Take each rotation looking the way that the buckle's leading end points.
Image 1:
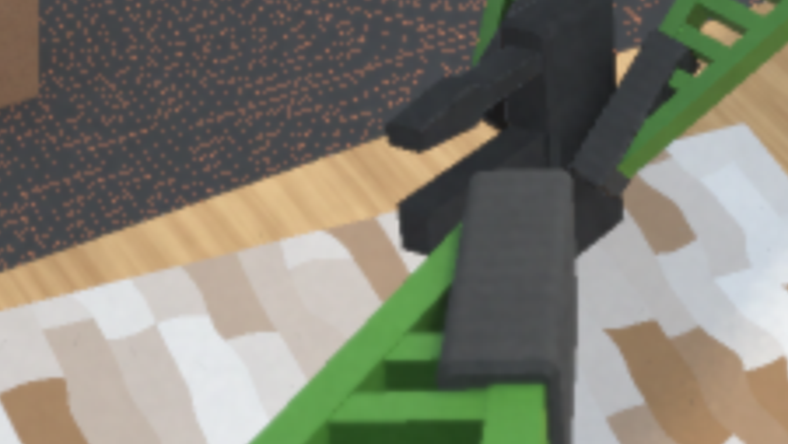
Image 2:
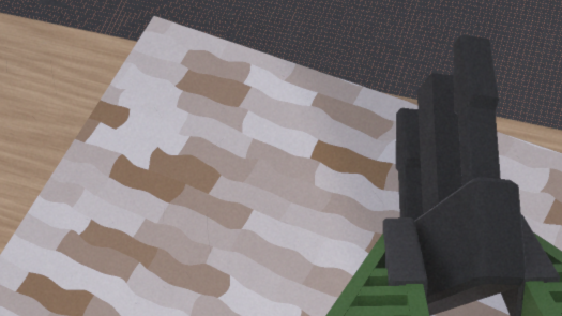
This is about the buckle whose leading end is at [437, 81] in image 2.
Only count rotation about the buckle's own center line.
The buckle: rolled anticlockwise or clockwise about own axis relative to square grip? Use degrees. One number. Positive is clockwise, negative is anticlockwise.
18
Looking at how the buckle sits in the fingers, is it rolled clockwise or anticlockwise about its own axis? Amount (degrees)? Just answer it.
18° clockwise
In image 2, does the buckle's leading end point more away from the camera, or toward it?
away
